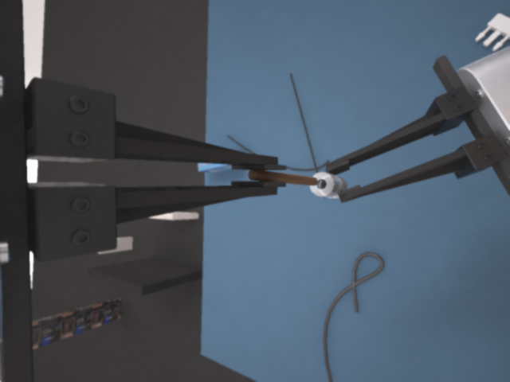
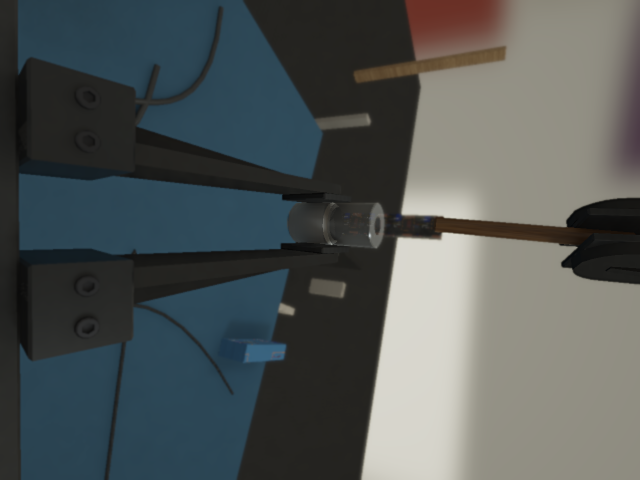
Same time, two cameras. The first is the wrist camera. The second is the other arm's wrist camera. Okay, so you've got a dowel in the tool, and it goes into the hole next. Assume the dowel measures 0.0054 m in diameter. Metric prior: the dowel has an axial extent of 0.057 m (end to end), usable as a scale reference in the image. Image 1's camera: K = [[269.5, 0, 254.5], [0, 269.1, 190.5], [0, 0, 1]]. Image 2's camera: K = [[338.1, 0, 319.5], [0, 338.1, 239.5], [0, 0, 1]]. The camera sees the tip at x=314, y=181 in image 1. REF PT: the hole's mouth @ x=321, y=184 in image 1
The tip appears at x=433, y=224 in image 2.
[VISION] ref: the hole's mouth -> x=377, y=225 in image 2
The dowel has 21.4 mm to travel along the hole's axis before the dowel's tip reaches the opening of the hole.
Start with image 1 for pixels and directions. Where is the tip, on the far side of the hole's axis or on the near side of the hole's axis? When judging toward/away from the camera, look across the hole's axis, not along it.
near side

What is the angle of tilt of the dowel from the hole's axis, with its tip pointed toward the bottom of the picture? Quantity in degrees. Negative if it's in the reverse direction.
-3

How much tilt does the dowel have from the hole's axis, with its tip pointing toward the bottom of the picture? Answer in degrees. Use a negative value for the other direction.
-3

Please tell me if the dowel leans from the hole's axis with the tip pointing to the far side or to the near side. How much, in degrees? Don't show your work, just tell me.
10 degrees to the near side

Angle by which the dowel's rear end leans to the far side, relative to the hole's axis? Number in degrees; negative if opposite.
10

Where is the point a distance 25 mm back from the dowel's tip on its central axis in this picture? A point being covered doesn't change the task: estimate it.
x=291, y=179

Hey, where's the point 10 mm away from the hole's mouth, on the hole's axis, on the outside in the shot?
x=316, y=182

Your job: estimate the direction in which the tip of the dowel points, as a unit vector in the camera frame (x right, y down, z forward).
[0.68, 0.04, 0.73]

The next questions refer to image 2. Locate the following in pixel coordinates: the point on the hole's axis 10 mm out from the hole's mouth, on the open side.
x=403, y=226

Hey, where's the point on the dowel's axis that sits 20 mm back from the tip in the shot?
x=496, y=229

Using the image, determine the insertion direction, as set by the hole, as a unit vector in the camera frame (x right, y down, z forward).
[-0.88, -0.06, 0.47]

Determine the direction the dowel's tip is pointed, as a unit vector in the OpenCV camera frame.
[-0.94, -0.11, 0.32]

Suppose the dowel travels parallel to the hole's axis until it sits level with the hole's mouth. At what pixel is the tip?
x=375, y=222

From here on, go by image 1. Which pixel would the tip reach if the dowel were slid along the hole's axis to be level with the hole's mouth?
x=325, y=184
